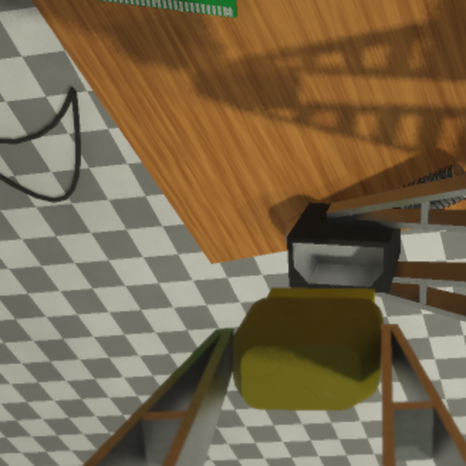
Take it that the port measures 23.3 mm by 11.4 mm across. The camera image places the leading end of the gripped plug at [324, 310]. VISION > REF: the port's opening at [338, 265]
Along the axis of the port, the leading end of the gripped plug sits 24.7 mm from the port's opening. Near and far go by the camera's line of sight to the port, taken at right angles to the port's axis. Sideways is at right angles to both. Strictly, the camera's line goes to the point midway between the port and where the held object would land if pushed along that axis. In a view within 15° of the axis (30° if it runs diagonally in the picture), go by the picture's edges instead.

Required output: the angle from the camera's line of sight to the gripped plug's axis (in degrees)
25
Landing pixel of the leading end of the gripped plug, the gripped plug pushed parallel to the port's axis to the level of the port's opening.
[346, 259]
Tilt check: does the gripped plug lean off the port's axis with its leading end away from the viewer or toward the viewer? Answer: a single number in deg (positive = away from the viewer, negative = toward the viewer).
9
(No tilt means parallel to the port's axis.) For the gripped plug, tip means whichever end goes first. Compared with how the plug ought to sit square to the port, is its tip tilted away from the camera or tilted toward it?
Away from the camera
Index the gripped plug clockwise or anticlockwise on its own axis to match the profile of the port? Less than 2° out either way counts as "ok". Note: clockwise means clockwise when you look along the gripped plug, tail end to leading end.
ok
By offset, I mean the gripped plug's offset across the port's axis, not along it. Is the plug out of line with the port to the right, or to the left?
right
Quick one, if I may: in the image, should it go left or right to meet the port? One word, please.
left
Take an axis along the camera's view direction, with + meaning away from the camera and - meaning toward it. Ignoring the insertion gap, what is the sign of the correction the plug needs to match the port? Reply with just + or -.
+
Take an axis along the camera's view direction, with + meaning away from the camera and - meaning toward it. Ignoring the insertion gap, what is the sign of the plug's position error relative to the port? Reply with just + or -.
-
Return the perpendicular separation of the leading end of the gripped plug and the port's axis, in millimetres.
3
